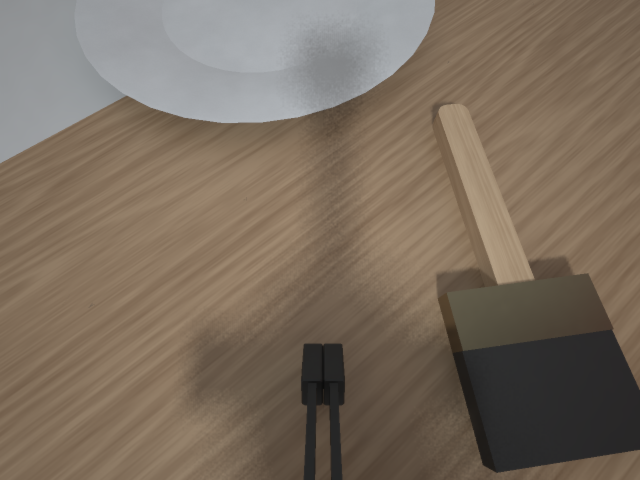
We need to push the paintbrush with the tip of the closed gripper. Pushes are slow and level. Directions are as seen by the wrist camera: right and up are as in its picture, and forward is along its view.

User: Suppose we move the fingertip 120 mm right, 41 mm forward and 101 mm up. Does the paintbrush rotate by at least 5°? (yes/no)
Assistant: yes
